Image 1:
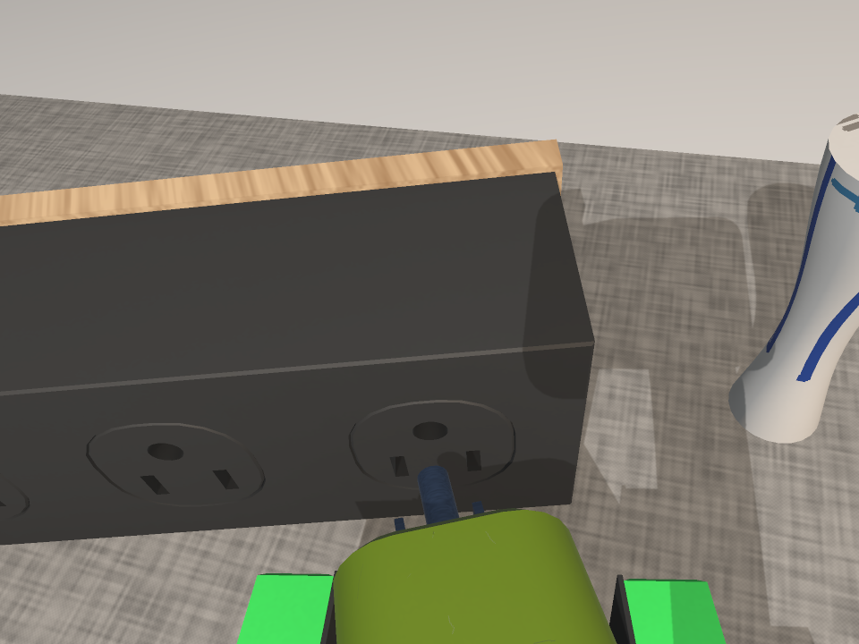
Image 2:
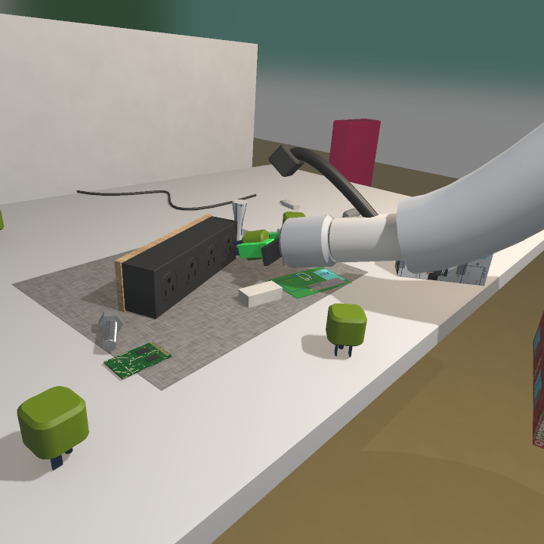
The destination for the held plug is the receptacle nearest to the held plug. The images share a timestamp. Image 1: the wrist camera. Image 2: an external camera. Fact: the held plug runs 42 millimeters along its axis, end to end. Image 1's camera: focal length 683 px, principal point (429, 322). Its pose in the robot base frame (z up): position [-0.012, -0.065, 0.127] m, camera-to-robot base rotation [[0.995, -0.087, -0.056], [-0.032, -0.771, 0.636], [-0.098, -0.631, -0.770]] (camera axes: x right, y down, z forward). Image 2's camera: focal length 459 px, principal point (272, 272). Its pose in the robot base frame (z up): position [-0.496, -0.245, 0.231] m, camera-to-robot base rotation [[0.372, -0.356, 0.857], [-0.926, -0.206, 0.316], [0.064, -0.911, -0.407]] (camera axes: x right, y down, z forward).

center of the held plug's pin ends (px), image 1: (436, 500)
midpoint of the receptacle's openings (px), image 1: (433, 449)
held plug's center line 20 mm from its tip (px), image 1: (462, 613)
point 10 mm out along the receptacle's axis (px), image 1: (436, 506)
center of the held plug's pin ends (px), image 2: (234, 247)
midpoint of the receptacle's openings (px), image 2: (228, 245)
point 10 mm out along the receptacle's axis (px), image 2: (235, 247)
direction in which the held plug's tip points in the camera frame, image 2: [-0.96, 0.11, 0.27]
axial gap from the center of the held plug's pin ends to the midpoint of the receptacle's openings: 9 mm
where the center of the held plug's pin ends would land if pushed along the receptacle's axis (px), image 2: (228, 246)
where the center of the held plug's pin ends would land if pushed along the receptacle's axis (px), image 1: (434, 451)
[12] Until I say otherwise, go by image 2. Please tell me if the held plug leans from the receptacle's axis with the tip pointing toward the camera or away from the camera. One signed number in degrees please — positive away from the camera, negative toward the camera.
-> -3
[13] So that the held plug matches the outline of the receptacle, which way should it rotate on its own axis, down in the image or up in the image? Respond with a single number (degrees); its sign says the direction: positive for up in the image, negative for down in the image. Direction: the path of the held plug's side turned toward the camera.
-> -1
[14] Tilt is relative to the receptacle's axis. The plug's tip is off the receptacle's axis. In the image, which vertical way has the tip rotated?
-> Down
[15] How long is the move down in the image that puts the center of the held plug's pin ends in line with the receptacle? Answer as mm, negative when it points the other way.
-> -1
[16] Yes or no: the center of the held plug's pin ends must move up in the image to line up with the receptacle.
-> yes
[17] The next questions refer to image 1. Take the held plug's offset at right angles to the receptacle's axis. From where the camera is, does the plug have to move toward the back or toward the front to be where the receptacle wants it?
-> front
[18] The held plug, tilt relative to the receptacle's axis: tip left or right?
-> left
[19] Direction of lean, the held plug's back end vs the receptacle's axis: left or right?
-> right
